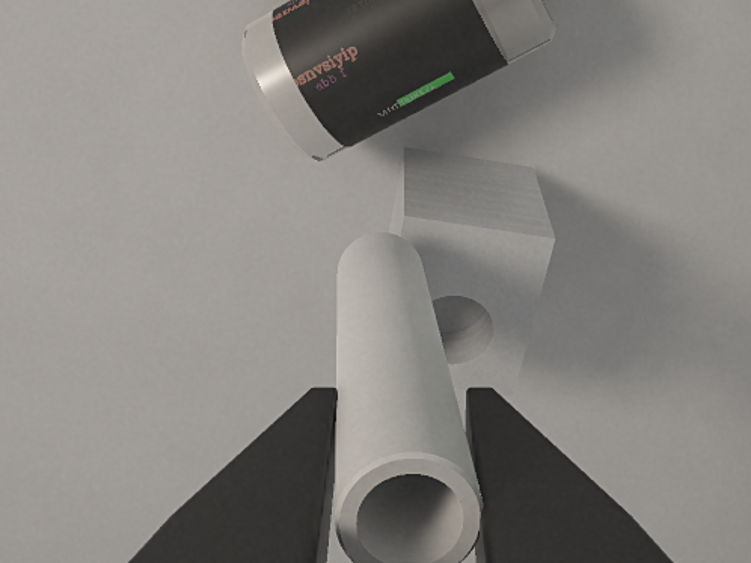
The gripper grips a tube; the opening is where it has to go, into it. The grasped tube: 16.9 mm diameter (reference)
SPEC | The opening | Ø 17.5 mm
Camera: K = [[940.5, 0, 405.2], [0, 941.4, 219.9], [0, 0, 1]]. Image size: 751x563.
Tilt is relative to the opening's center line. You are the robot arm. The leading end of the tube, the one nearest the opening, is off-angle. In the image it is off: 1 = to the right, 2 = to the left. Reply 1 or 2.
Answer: 2
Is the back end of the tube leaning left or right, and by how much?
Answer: Right, 4°
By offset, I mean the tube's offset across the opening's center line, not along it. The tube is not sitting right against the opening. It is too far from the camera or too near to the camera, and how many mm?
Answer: Too near to the camera, by 20 mm.
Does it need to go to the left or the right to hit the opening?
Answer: right
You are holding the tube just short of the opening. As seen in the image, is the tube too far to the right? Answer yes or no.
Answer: No
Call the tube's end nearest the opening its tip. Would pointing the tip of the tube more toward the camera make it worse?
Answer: No
